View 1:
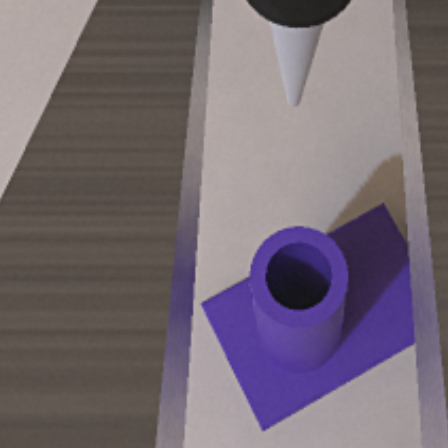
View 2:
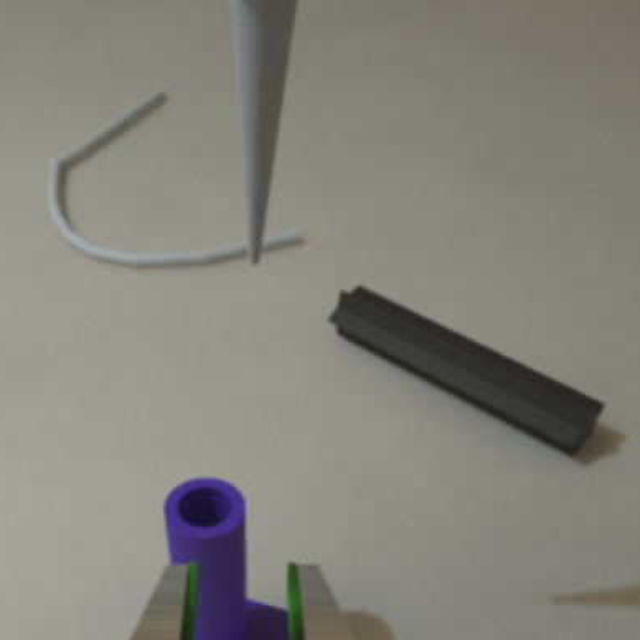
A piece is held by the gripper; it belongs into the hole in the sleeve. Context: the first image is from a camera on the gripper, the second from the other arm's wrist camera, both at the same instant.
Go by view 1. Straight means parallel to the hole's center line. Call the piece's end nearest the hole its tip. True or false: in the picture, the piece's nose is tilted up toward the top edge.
False
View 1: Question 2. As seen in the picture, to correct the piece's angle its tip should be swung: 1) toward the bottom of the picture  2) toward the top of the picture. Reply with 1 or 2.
2
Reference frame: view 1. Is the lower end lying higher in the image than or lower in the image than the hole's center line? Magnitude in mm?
Higher, 15.8 mm
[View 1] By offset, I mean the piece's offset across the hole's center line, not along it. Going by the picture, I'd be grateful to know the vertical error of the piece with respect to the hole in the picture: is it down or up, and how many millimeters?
Up, 15.8 mm
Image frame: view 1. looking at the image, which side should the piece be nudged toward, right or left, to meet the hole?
right
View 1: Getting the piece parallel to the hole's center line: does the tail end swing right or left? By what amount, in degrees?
Left, 1 degree
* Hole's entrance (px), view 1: (298, 276)
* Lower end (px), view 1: (293, 100)
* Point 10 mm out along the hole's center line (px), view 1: (298, 263)
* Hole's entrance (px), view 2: (204, 506)
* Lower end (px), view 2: (254, 261)
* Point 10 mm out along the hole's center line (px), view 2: (202, 476)
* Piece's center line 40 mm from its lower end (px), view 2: (264, 11)
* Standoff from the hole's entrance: 55.2 mm
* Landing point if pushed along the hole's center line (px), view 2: (253, 473)
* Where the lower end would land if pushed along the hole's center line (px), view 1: (295, 194)
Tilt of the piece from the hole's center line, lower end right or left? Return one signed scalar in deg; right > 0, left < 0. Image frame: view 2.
-2
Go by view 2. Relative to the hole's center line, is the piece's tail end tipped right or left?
Right
